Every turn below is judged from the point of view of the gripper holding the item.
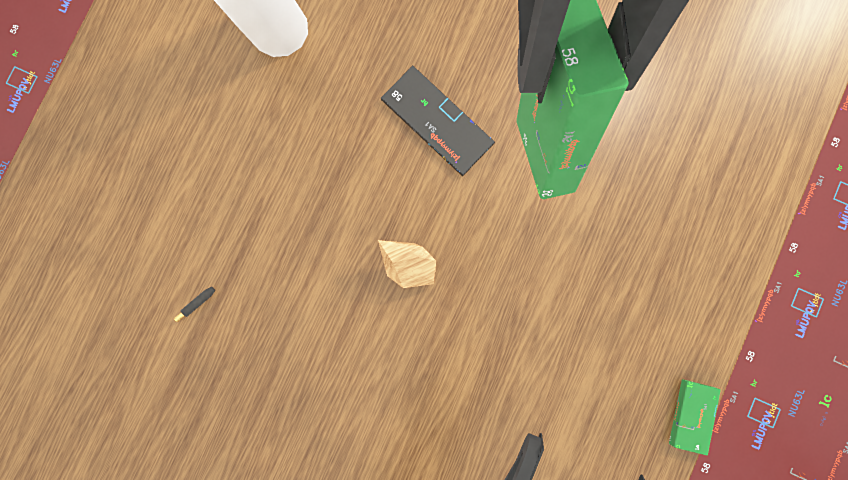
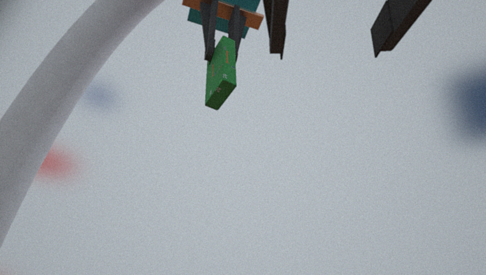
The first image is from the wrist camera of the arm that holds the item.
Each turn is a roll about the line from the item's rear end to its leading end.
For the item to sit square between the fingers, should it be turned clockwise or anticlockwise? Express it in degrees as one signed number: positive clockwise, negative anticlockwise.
11.9
